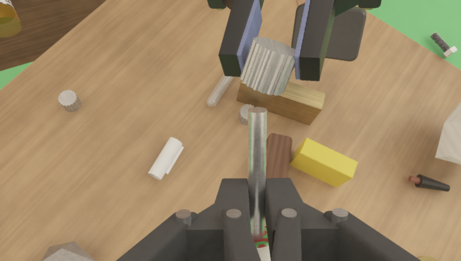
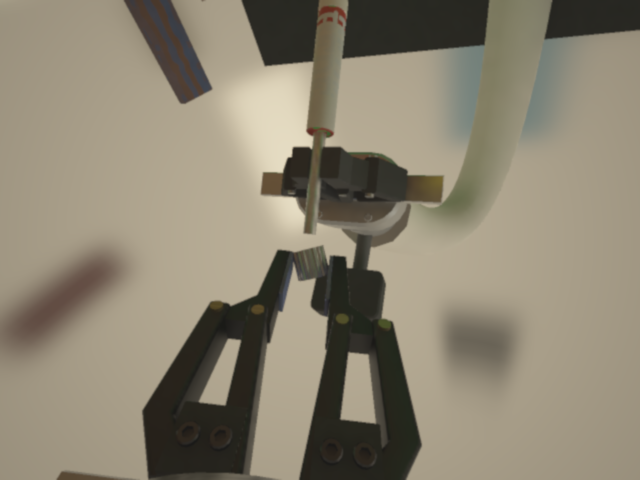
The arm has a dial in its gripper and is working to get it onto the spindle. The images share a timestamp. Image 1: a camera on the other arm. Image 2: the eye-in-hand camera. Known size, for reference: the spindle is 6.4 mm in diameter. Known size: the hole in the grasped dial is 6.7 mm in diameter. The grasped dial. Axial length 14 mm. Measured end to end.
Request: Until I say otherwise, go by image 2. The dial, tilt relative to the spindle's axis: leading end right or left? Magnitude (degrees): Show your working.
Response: Leading end at (307, 248)
10 mm back along its center line: (312, 269)
If it were straight, that would be at (305, 269)
The difference has a component of 7.1 px right
At about 2.1 px/mm, that's 7.1 / 2.1 = 3.4 mm
Its rear end leans asin(3.4 / 10) = 20° that way, so its leading end points left
Answer: left, 20 degrees

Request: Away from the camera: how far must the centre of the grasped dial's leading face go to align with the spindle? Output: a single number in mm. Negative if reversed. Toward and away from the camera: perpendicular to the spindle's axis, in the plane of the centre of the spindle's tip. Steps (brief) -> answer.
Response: Image 2: leading end at (307, 248), spindle at (309, 234)
Image 1: leading end at (262, 84), spindle at (257, 109)
Let g be the gap along the axis, d the offset away from image 2's camera, and s the offset to the right in image 2
s ≈ -0.3 mm
In image 2 it looks 7.1 mm out along the axis: 1.0 g + 0.04 d = 7.1
In image 1 it looks 8.7 mm out along the axis: 0.95 g - 0.3 d - 0.1 s = 8.7
Solving: g = 7.3 mm, d = -5.7 mm
Answer: 5.7

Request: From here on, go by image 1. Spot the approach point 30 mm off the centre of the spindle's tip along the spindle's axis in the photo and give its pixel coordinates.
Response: (258, 15)

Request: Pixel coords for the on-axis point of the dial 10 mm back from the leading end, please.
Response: (272, 56)

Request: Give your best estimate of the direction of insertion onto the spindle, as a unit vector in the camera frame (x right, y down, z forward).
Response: [0.02, 0.93, 0.37]

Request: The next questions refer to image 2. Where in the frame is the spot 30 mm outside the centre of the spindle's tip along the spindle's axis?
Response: (303, 294)

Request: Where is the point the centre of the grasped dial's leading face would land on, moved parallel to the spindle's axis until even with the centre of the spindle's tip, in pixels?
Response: (308, 233)

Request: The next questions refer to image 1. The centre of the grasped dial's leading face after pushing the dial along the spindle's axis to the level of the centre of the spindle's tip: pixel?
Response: (261, 104)

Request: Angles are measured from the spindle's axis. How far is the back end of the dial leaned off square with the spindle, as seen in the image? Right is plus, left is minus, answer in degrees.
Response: 19°

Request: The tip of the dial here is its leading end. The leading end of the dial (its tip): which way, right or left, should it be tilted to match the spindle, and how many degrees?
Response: Right, 19°
